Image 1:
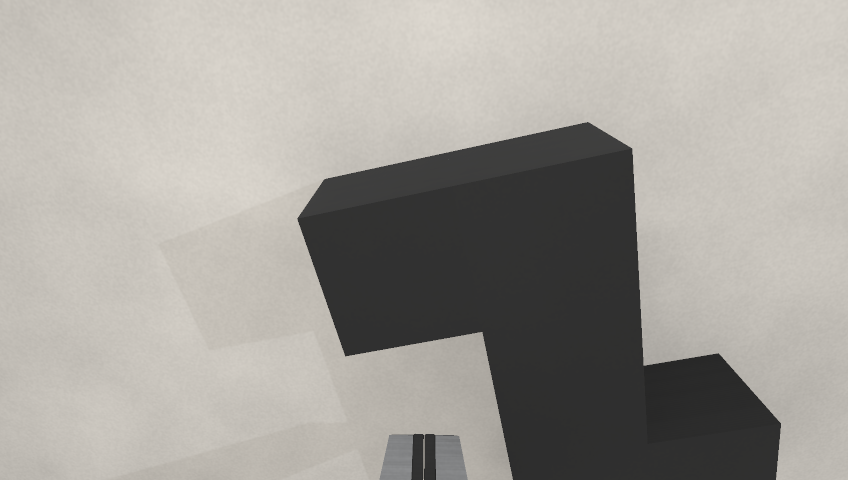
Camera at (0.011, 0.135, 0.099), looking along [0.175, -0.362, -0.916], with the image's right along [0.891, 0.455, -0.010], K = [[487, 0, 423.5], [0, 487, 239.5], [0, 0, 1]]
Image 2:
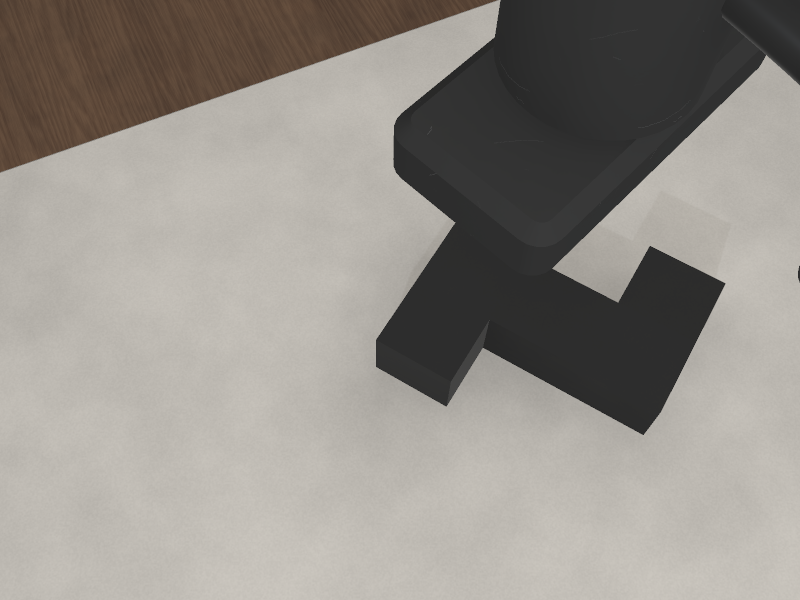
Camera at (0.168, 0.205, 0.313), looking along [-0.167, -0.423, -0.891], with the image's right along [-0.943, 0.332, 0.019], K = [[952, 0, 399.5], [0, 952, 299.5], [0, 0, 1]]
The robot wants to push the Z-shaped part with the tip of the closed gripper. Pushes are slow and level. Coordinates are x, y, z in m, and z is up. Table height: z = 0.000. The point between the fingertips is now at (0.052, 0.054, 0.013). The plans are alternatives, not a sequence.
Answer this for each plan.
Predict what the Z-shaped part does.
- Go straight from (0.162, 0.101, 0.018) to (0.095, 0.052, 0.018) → It slides, and turns clockwise by about 30° (seen from above).
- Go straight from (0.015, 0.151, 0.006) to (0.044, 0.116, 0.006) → It slides along with almost no turn.
